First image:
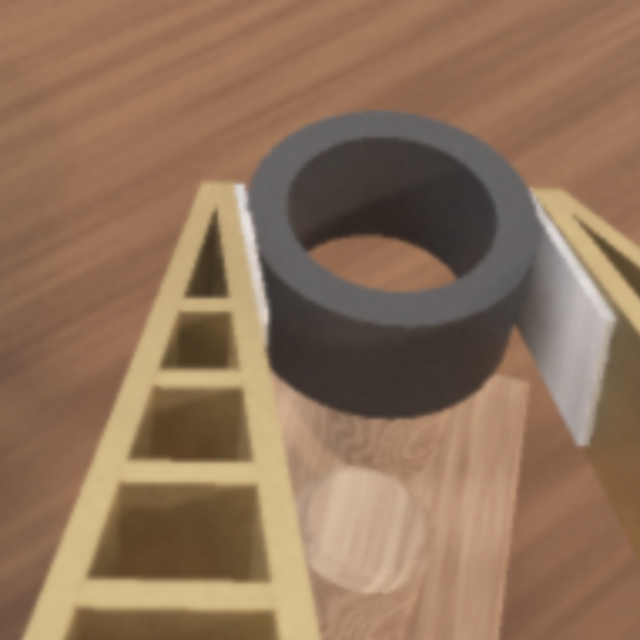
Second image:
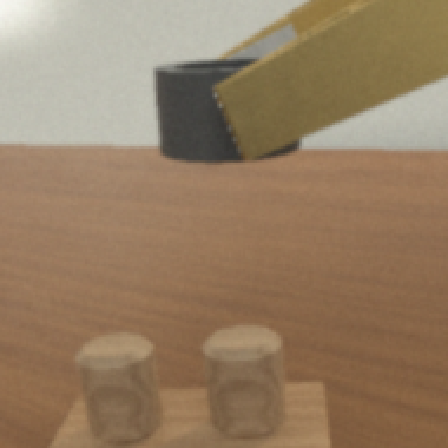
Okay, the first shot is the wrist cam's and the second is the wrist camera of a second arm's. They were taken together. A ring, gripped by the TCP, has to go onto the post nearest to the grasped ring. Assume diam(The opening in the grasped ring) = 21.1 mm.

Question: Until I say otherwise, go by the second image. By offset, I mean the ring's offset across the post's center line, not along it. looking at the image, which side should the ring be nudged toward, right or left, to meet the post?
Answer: left

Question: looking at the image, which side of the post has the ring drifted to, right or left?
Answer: right

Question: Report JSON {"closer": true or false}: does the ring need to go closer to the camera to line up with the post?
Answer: {"closer": false}

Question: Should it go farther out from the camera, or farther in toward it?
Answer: Farther out from the camera, 5.3 mm.

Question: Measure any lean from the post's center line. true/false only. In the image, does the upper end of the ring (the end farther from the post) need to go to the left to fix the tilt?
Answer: true

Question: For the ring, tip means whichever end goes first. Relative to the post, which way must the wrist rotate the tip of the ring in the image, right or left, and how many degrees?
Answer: Right, 3 degrees

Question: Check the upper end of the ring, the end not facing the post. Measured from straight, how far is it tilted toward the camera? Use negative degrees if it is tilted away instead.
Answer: 2°

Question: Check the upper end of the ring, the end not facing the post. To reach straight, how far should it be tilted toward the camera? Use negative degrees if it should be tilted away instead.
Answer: -2°
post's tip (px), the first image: (365, 519)
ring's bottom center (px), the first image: (374, 308)
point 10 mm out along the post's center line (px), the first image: (376, 478)
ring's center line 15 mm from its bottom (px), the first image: (389, 218)
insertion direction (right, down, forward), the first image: [-0.02, 0.72, 0.69]
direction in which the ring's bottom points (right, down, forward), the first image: [0.04, 0.69, 0.72]
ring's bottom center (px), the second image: (230, 148)
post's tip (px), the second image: (241, 336)
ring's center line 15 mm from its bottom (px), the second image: (227, 70)
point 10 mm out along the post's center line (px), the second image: (237, 297)
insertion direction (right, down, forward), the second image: [0.10, 0.90, 0.43]
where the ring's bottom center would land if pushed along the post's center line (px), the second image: (247, 344)
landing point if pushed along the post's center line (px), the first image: (325, 520)
